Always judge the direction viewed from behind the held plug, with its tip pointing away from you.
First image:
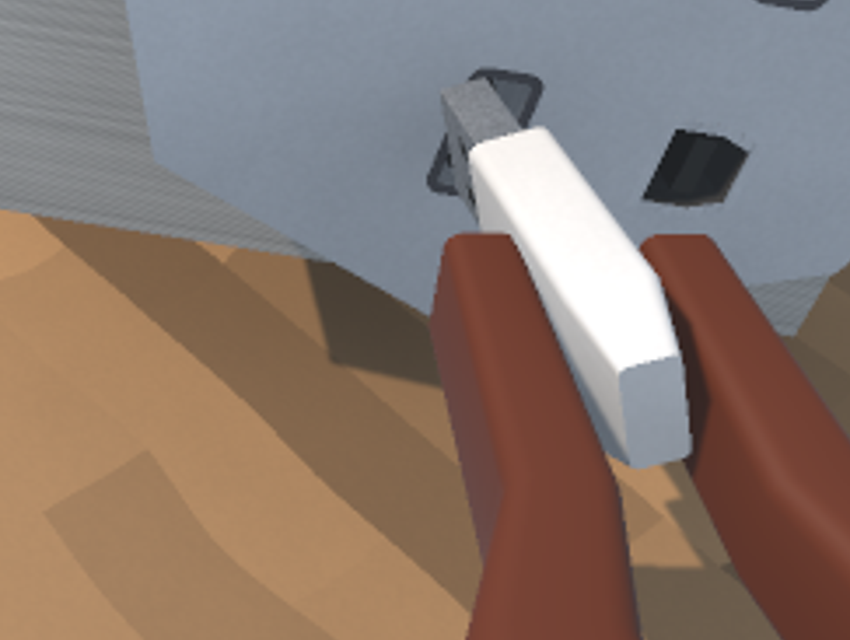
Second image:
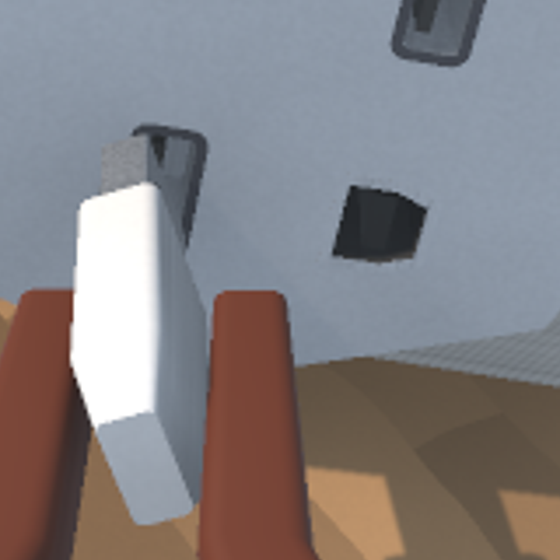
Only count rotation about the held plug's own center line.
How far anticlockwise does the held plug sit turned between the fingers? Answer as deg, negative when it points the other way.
16
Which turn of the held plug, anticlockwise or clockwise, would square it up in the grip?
clockwise
